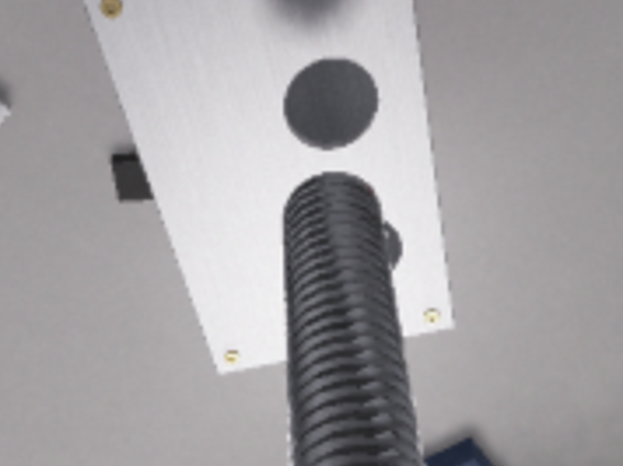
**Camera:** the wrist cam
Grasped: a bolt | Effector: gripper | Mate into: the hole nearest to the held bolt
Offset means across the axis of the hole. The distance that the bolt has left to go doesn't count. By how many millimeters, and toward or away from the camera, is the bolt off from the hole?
4.1 mm away from the camera.
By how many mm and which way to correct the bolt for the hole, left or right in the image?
2.3 mm right
